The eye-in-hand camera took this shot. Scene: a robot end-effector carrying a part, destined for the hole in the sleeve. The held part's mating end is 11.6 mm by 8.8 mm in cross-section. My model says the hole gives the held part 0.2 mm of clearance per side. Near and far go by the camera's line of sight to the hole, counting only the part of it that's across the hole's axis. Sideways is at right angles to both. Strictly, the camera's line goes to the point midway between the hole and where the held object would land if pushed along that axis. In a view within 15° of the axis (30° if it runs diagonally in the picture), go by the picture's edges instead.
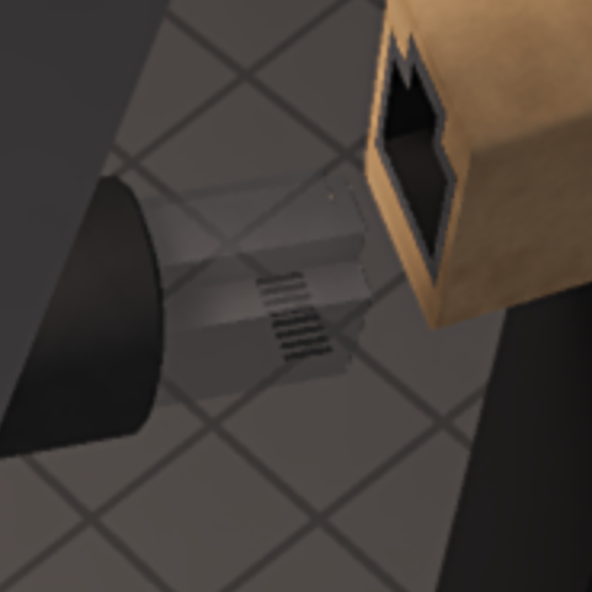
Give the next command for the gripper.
Swing the part's rear end 7 degrees toward the bottom of the picture and 7 degrees to the far side, pivoting on its tip. Move the part 5.2 mm toward the top of the picture and 7.3 mm to the far side. Then guide it straight in.
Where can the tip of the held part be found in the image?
(336,271)
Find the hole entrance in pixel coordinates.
(413,160)
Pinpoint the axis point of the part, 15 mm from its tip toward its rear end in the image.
(130,307)
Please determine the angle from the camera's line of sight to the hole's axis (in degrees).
72
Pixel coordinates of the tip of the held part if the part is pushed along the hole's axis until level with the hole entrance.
(457,232)
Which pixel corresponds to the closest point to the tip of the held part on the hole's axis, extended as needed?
(296,198)
